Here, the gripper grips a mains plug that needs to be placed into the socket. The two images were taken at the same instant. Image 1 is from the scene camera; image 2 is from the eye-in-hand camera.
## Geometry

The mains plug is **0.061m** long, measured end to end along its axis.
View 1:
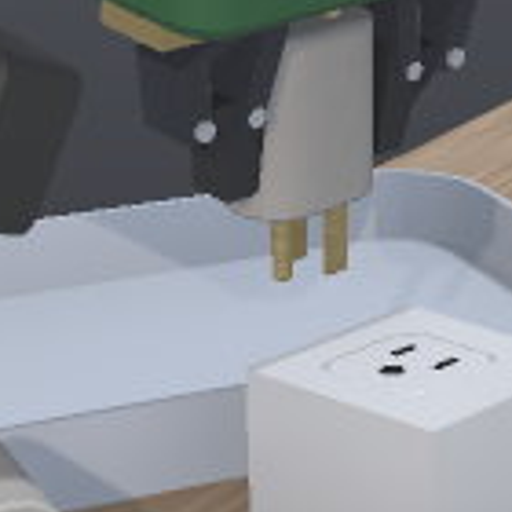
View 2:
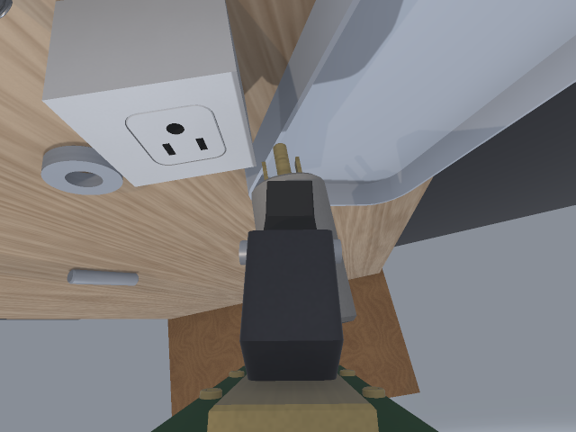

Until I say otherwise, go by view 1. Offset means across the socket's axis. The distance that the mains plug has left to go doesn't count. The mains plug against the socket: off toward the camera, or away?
away
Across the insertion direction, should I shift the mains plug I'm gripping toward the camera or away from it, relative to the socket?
I should shift it toward the camera.
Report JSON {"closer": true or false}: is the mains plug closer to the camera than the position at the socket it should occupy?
{"closer": false}
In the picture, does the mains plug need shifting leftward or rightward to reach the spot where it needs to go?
It needs shifting rightward.
